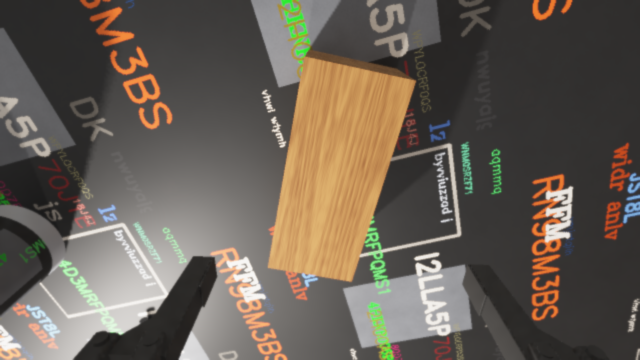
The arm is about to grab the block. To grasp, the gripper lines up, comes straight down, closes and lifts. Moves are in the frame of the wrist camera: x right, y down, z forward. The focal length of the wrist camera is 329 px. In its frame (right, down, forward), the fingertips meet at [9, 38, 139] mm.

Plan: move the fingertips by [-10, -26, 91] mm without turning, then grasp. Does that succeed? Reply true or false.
true

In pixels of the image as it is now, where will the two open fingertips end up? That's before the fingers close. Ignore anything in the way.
[243, 195] and [393, 199]
